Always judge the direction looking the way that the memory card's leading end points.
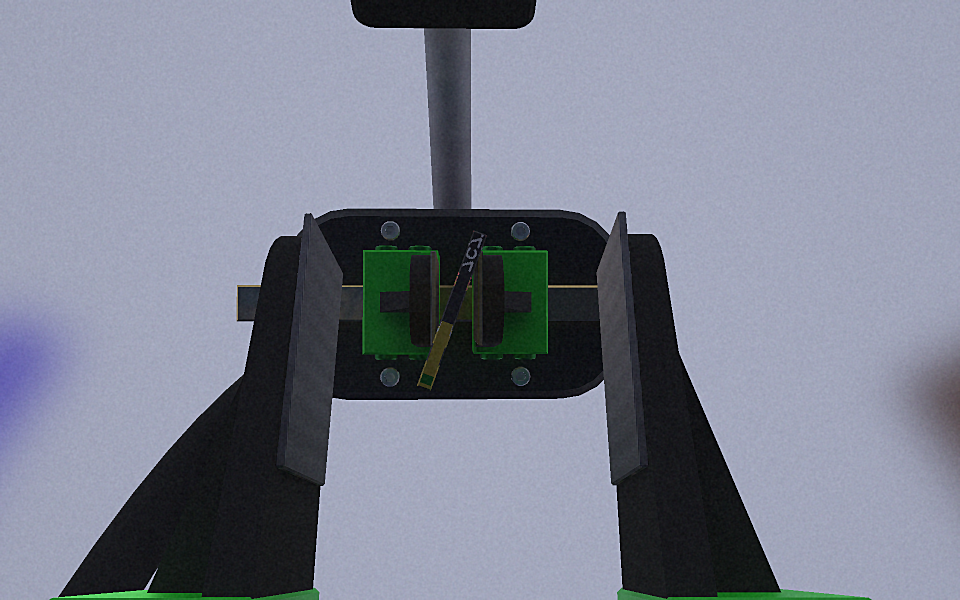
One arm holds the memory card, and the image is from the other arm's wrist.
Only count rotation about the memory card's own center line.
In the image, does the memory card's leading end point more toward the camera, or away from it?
Toward
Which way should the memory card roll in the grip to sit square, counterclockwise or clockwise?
Clockwise
